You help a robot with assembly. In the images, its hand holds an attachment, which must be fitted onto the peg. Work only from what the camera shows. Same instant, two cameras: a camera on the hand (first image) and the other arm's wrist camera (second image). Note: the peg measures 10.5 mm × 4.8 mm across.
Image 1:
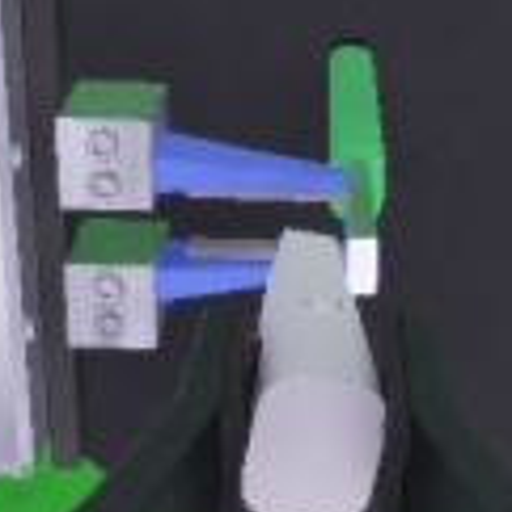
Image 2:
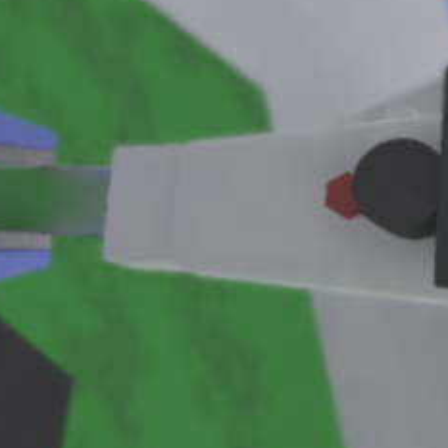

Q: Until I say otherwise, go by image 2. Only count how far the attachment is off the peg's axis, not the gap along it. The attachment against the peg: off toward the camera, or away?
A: toward the camera

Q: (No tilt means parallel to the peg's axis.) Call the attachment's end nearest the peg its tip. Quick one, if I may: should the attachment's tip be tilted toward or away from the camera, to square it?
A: Away

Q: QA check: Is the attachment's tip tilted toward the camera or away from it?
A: The tip is tilted 2° toward the camera.

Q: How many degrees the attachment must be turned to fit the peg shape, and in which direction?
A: 10° counterclockwise

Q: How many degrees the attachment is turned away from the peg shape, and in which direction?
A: 10° clockwise

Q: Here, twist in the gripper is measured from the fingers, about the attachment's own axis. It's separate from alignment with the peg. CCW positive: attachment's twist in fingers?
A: -10°

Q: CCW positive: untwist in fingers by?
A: +10°

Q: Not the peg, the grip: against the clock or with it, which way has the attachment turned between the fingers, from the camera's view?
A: with

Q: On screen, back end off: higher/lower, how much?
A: Higher, 2°

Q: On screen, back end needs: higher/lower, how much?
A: Lower, 2°

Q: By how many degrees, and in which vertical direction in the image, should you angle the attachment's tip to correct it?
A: 2° up

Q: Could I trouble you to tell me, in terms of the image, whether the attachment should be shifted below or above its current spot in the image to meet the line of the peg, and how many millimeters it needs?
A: Above, 0.8 mm

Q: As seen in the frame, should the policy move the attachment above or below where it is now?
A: Above

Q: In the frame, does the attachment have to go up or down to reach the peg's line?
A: It has to go up in the frame.
